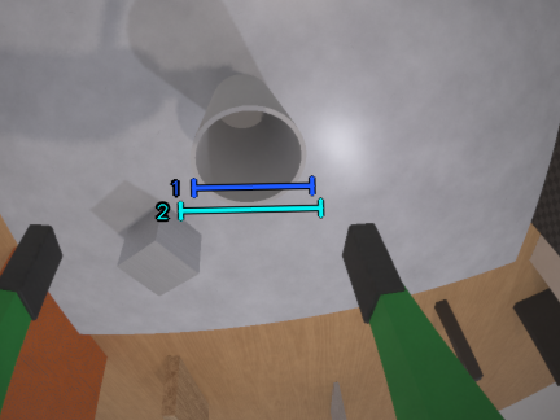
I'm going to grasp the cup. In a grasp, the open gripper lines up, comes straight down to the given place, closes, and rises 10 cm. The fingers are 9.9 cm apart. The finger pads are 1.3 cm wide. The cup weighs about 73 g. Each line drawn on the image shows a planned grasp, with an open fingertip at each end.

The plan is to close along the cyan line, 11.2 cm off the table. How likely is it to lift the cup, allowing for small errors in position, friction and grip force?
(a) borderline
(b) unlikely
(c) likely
b
